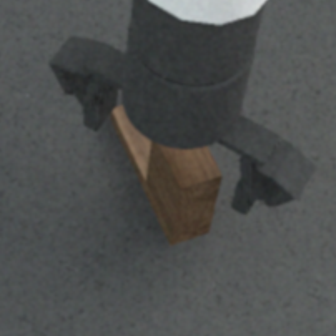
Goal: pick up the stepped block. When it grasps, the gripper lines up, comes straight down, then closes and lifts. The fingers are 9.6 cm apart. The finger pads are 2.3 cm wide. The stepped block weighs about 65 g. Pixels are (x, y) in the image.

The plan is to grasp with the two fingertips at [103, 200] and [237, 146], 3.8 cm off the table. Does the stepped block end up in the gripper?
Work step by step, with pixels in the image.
Way in: clear.
The fingers overlap it by 3.5 cm from their tips.
Width at the pads: 2.8 cm
Once gripped, the pads press on it head-on.
Weight: about 65 g
Center of mass: [174, 175], 0.2 cm horizontally from the middle of where it's gripped
The pads can hold that.
Answer: Yes
